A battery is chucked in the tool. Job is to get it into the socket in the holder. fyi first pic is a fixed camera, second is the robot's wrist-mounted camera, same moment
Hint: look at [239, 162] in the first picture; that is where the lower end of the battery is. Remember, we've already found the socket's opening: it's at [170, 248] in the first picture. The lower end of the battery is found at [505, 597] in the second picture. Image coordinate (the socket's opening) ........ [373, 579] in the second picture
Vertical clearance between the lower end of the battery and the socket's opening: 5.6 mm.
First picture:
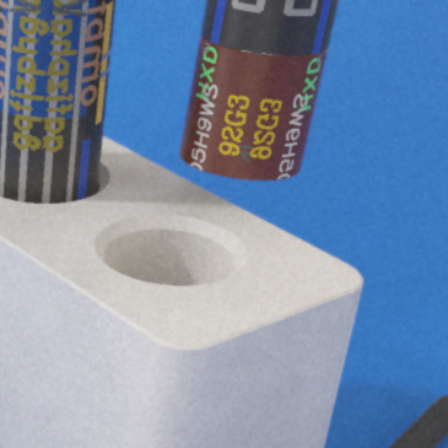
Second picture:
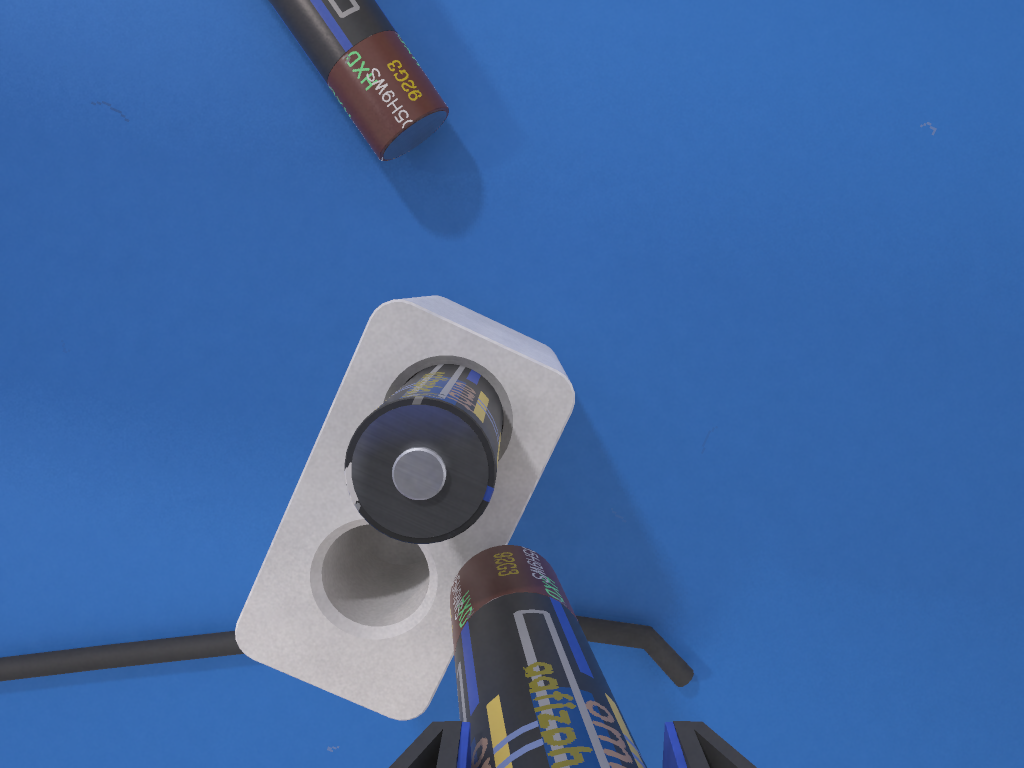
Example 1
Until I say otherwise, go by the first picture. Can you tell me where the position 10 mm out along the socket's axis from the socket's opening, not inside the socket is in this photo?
[177, 193]
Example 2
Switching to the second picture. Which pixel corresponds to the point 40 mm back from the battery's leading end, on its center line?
[540, 727]
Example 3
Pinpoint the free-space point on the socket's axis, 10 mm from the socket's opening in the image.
[362, 602]
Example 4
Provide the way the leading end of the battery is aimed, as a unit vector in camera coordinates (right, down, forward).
[-0.13, -0.14, 0.98]
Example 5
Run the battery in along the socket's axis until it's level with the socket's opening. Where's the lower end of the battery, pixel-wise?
[505, 584]
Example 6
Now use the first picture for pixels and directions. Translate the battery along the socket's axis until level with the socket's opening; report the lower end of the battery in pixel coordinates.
[234, 192]
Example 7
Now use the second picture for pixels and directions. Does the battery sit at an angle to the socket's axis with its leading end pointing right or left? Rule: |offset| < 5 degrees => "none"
Left
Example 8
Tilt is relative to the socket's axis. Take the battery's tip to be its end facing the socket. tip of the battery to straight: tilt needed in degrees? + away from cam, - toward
-2°
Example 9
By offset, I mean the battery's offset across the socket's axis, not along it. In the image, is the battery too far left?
No
